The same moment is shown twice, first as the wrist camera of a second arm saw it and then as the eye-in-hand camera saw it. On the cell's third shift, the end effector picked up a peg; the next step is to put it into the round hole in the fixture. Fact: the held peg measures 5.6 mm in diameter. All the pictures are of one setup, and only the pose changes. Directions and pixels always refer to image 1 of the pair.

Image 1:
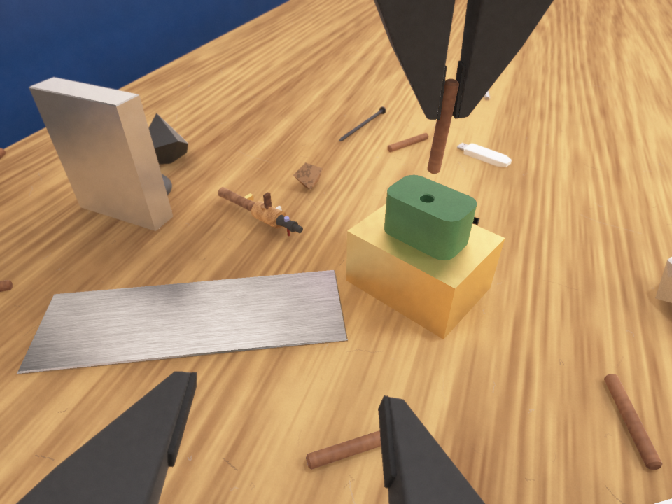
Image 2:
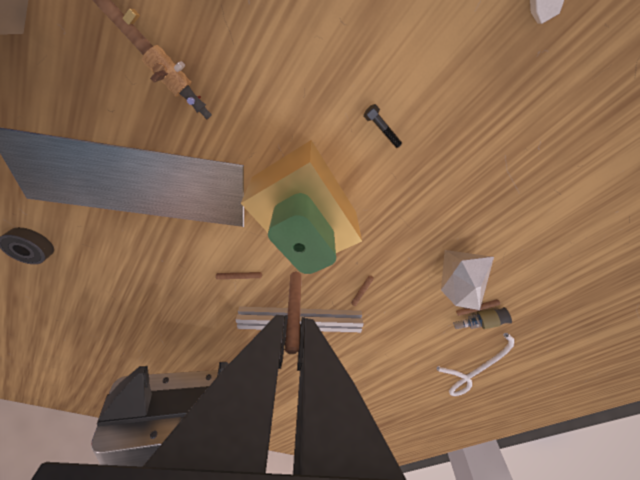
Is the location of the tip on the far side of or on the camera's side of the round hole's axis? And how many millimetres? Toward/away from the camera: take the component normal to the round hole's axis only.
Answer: 3.2 mm to the camera's side
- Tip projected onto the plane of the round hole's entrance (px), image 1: [428, 202]

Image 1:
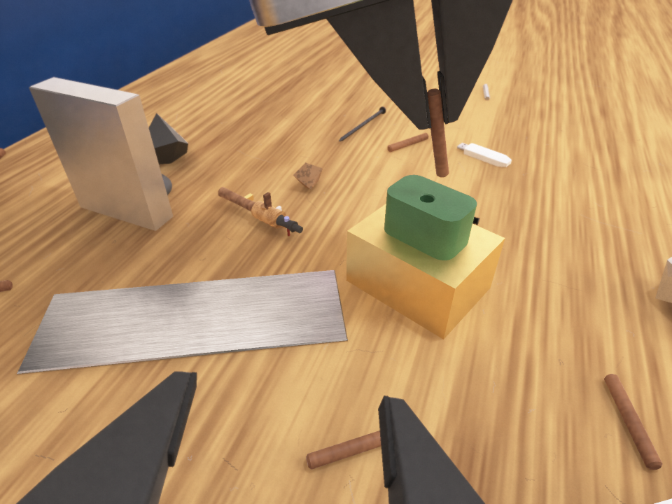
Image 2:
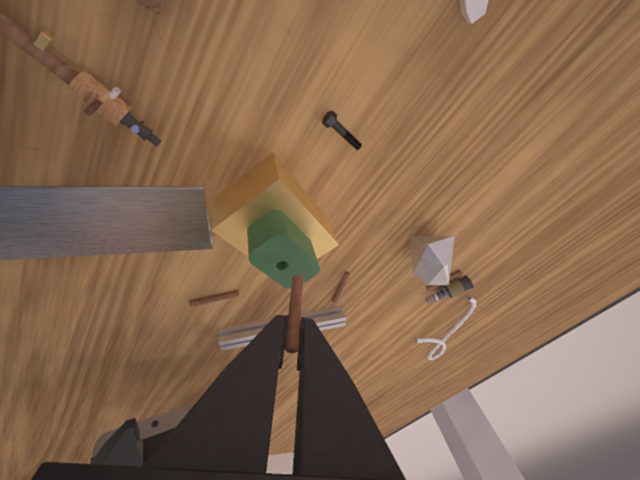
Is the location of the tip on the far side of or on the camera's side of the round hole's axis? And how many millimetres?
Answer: 4.3 mm to the far side
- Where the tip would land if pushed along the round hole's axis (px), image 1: [439, 194]

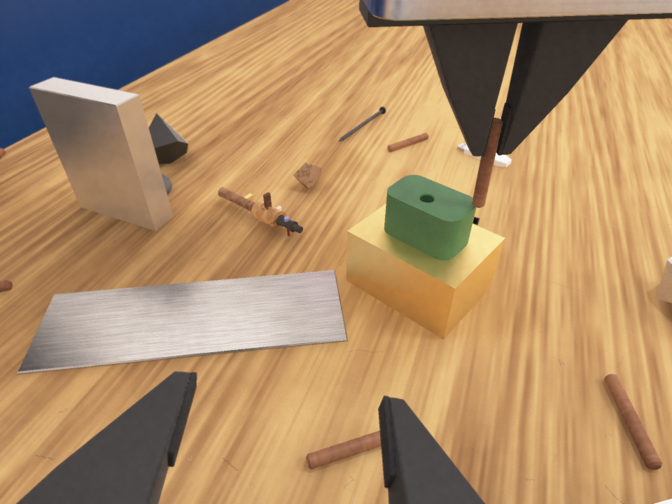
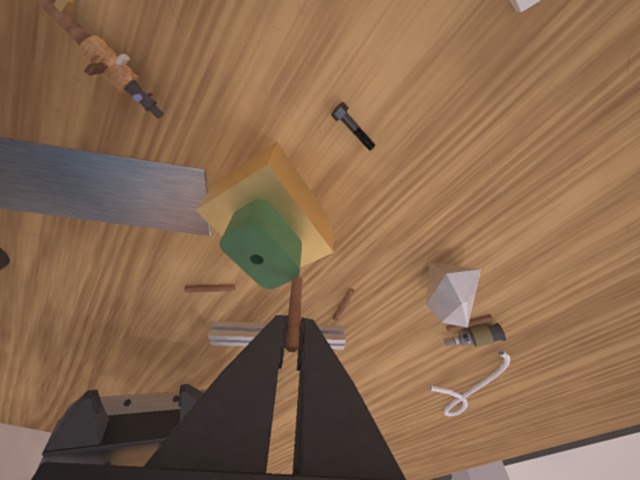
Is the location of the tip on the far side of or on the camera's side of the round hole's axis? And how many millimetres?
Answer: 0.0 mm
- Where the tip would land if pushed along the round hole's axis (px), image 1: [477, 206]

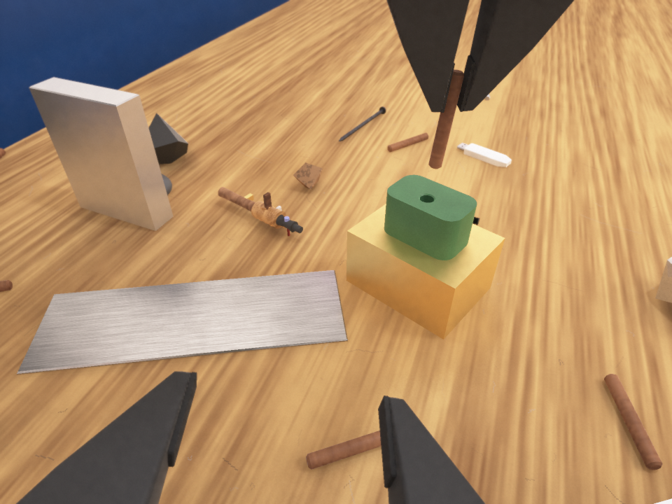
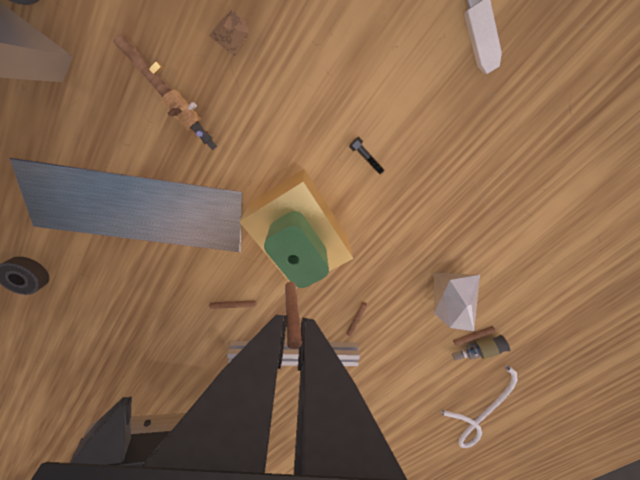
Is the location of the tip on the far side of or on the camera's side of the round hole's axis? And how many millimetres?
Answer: 3.5 mm to the camera's side
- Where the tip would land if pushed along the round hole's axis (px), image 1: [429, 202]

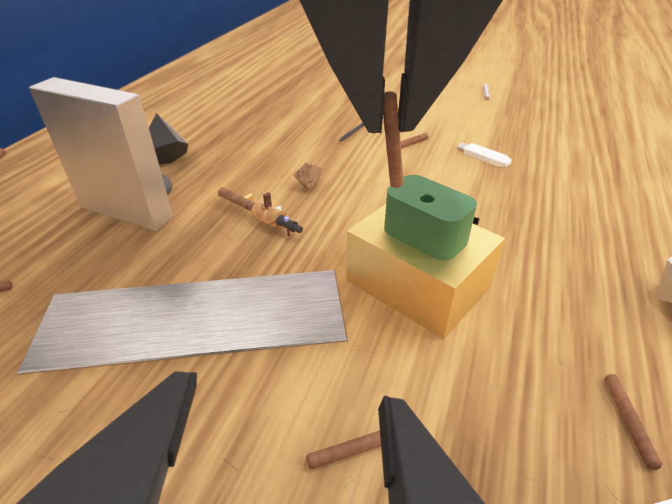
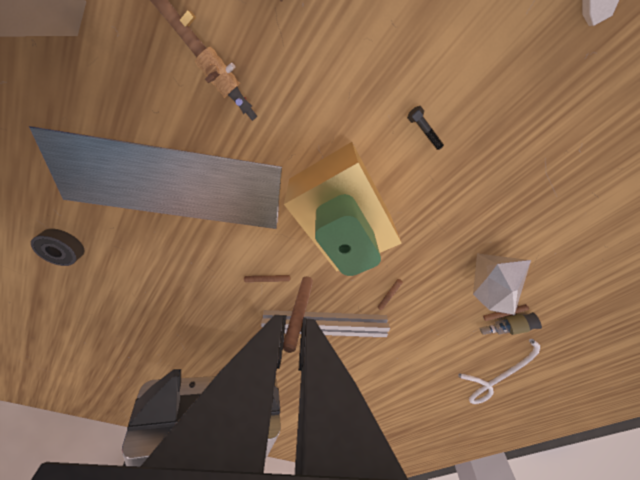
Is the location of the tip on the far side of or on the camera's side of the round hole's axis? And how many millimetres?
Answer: 15.4 mm to the camera's side
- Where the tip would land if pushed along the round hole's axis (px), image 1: [394, 214]
